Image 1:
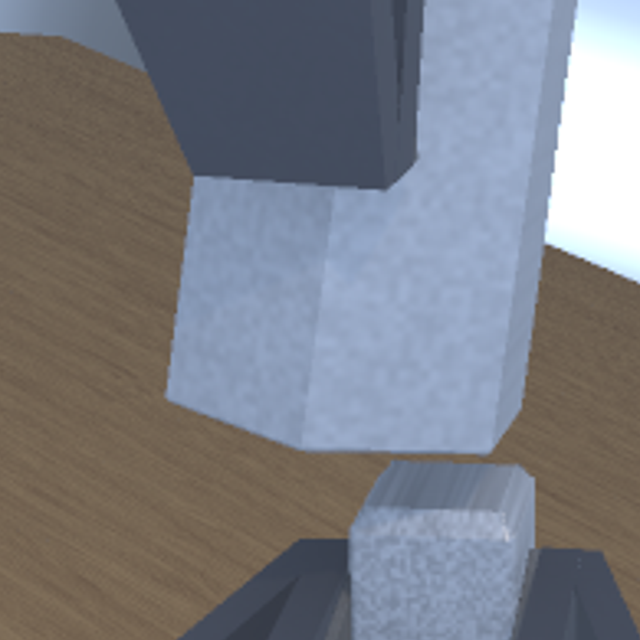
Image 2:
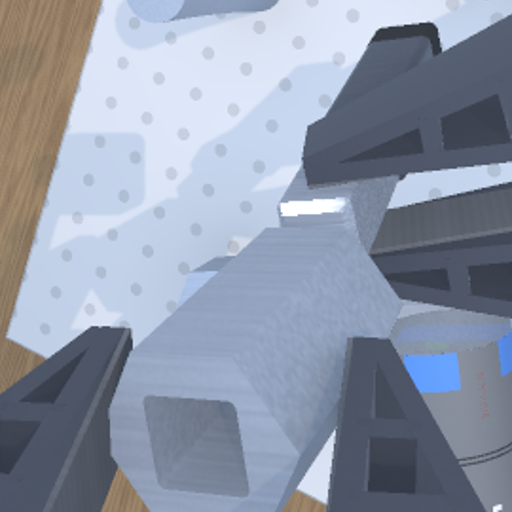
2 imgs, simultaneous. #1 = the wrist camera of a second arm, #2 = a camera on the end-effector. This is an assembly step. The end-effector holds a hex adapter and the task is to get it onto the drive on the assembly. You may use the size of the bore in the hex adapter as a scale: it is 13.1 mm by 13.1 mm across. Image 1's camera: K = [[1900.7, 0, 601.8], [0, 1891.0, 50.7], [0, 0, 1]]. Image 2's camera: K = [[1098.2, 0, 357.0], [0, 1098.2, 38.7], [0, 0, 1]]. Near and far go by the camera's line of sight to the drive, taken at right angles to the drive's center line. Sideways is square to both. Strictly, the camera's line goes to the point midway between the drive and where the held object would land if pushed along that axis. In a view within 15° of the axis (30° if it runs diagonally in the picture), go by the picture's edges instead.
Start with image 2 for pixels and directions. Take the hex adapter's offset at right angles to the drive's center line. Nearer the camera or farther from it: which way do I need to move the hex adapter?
Nearer the camera.
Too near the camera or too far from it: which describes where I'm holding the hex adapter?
Too far from it.
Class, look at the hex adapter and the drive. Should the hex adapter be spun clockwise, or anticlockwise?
anticlockwise
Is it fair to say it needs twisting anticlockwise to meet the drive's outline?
Yes
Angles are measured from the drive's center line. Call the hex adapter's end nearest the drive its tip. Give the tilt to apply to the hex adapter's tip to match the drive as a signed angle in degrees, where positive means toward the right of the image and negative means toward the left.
-9°
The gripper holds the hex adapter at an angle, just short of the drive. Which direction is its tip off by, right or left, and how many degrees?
Right, 9 degrees
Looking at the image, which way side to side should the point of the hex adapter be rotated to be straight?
Left
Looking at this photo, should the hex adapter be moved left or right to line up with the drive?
It should be moved left.
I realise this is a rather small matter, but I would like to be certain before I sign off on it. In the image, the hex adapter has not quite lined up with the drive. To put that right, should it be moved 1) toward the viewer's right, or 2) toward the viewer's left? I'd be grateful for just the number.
2
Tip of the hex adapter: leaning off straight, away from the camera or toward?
Away
